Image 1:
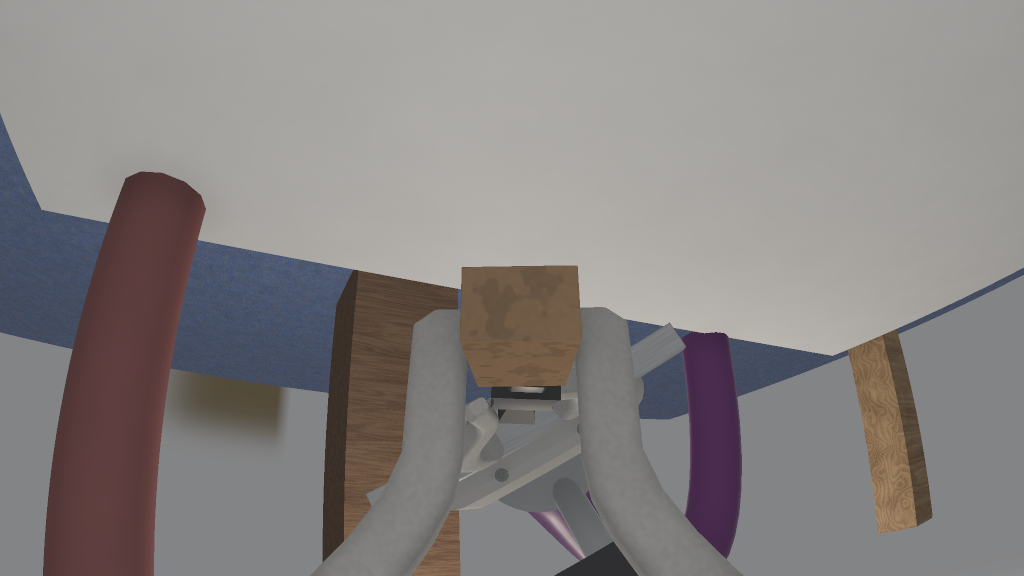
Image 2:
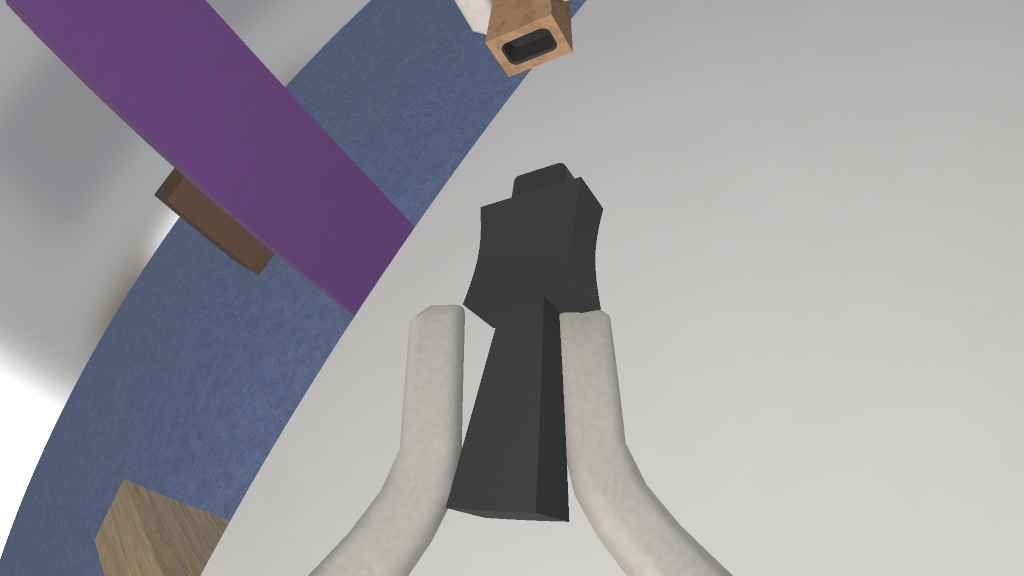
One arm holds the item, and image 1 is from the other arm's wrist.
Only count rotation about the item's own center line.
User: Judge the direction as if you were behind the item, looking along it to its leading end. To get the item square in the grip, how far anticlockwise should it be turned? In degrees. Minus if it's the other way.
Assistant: -31

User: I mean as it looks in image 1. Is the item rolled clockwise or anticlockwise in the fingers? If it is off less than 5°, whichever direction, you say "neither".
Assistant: clockwise
